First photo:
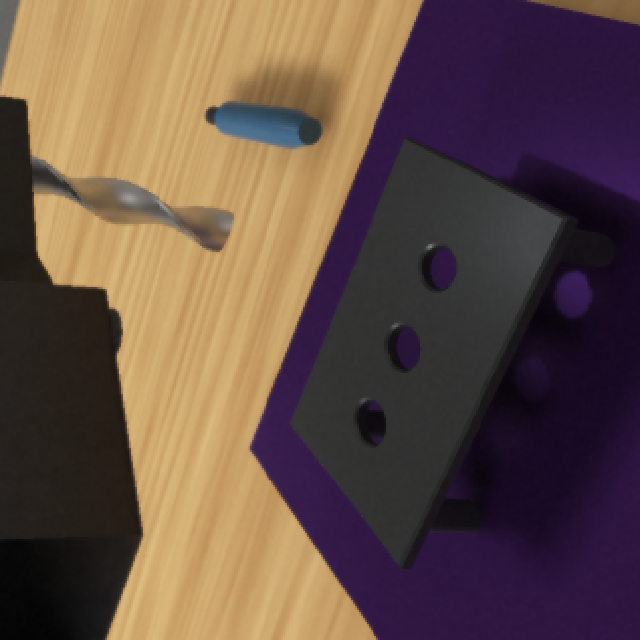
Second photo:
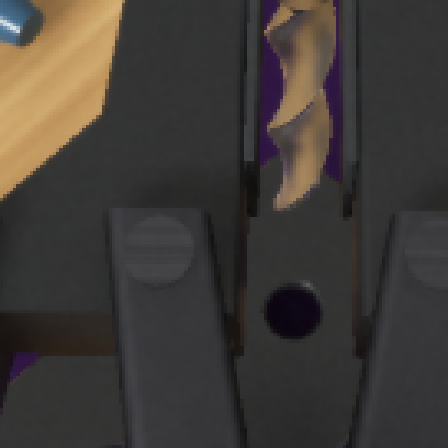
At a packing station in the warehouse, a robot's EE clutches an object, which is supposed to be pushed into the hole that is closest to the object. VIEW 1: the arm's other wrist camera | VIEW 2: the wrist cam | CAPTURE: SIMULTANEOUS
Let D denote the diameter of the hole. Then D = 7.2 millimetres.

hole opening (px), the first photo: (436, 267)
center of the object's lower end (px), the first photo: (224, 232)
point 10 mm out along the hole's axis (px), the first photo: (385, 259)
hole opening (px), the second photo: (293, 309)
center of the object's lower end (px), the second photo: (297, 190)
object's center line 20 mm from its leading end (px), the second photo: (299, 81)
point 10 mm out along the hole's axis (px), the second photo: (293, 283)
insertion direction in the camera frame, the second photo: [0.00, 0.55, 0.84]
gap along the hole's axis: 38.6 mm
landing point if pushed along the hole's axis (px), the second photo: (295, 308)
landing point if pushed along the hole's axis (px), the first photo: (437, 265)
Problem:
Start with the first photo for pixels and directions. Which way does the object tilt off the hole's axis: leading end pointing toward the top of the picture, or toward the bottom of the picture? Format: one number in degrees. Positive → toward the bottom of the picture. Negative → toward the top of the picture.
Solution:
+6.4
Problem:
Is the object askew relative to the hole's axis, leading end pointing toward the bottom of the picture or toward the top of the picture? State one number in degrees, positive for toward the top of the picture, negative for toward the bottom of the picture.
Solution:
-6.4
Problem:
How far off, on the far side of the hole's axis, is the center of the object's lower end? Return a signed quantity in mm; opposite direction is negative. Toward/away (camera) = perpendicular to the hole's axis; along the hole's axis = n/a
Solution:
-0.2
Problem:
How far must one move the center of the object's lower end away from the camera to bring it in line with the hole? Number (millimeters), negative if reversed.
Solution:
+0.2
